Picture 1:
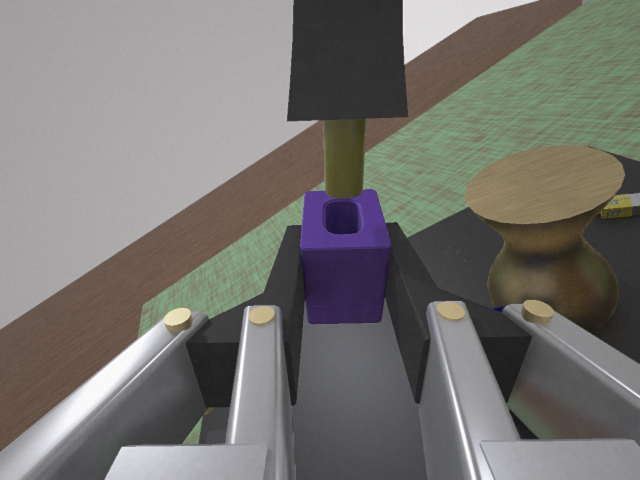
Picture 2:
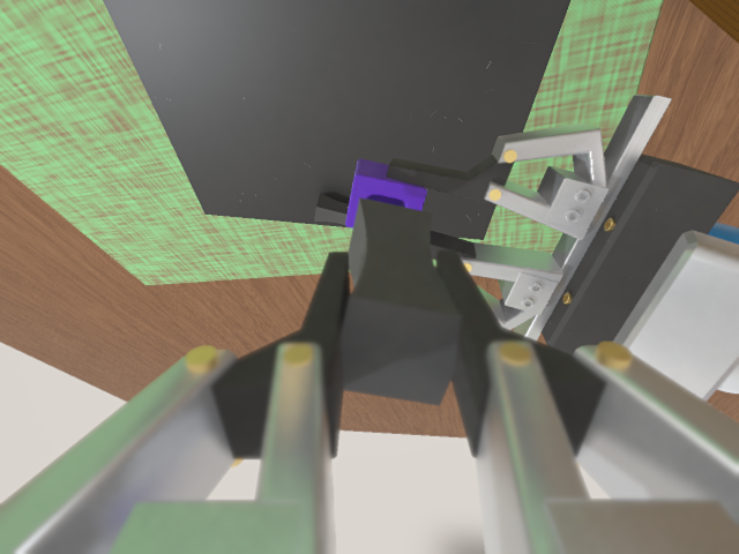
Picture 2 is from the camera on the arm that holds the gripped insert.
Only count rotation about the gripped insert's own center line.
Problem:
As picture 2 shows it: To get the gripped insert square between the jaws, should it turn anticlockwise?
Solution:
Yes

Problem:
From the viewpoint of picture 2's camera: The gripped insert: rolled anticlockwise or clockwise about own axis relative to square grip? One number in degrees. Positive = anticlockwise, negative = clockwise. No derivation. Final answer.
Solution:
-13.4

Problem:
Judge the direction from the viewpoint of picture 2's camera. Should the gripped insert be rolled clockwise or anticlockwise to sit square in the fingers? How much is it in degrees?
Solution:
Anticlockwise, 13.4°

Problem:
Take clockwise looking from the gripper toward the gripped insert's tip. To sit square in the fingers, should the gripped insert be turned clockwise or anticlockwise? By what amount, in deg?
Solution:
Anticlockwise, 13.4°
